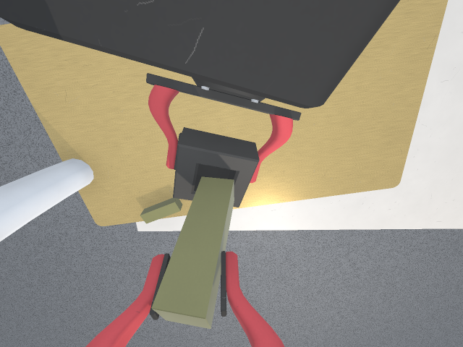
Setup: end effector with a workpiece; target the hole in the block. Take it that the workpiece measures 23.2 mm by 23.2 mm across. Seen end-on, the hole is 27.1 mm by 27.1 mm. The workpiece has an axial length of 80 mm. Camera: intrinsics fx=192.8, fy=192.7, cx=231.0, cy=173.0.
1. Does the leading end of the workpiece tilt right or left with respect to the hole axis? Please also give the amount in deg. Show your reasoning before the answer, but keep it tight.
Leading end at [218, 188]
50 mm back along its center line: [200, 254]
If it were straight, that would be at [216, 253]
The difference has a component of 15.6 px left
At about 1.82 px/mm, that's 15.6 / 1.82 = 8.6 mm
Its tail end leans asin(8.6 / 50) = 10° that way, so its leading end points right
=> Right, 10 degrees

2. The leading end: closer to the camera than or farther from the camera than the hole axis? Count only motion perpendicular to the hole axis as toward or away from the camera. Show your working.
Leading end at [218, 188], hole at [214, 182]
Gap along the axis ≈ 3.0 mm
Pushed straight in, it lands at [218, 186]
Its miss has a component of 3.0 px farther from the camera
Scale that way ≈ 0.97 px/mm
Offset = 3.0 / 0.97 = 3.1 mm
=> Farther

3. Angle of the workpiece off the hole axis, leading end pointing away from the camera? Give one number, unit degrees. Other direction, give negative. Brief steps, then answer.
If it were straight, the workpiece would be seen about 45° from end-on
It's seen about 49° from end-on
Its tail end leans 49 - 45 = 4° farther from the camera, so its leading end points closer to the camera
=> -4

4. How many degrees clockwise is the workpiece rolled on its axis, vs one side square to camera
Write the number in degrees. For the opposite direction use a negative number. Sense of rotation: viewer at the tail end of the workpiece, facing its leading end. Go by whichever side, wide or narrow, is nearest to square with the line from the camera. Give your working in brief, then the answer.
Across its leading end, its midline runs from [203, 187] to [234, 190]
Square to the camera, that would run from [203, 184] to [233, 192]
So it's rolled about 14° counterclockwise
=> -14

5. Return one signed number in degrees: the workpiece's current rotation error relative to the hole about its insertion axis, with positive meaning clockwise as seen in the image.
-15

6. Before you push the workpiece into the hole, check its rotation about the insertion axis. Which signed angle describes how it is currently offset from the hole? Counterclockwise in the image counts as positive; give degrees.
+15°

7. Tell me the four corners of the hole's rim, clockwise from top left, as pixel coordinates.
[198, 165], [236, 172], [227, 197], [193, 192]

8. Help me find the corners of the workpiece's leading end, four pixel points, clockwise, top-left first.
[201, 176], [234, 179], [234, 200], [205, 197]

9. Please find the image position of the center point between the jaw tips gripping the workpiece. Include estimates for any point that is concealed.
[195, 255]

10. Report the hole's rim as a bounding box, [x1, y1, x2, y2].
[193, 165, 236, 197]

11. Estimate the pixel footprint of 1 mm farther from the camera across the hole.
1.0

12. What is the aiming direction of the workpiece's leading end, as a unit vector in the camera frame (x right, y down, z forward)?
[0.15, -0.68, 0.72]
